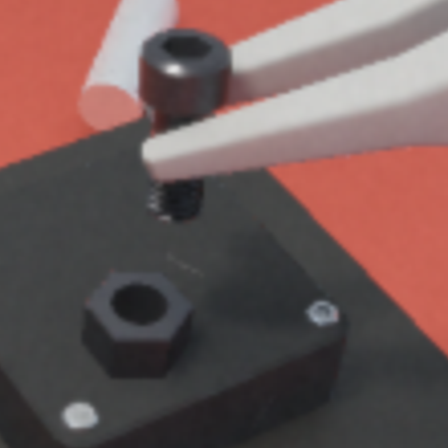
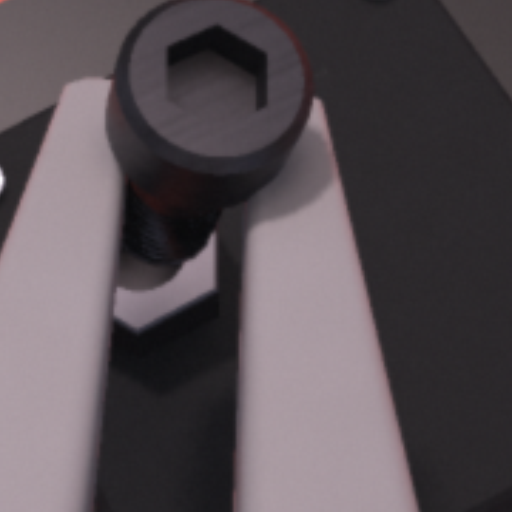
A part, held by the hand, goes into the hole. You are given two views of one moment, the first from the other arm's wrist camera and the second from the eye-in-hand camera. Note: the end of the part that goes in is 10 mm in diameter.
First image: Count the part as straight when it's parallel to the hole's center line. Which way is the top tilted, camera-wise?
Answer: Away from the camera.
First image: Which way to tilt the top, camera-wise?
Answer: Toward the camera.
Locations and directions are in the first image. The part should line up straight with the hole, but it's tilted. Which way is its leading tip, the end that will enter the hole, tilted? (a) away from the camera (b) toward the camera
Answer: b
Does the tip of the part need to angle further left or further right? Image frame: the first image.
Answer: Further left
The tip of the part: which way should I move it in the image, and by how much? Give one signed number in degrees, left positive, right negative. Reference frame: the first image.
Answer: 2°
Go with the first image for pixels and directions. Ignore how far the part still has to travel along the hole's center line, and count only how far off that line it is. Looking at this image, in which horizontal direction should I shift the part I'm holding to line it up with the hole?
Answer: To the left.
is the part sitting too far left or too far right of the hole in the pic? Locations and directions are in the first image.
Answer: too far right
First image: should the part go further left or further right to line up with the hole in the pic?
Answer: further left
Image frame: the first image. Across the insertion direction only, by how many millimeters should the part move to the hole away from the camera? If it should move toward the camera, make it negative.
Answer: -3.6 mm
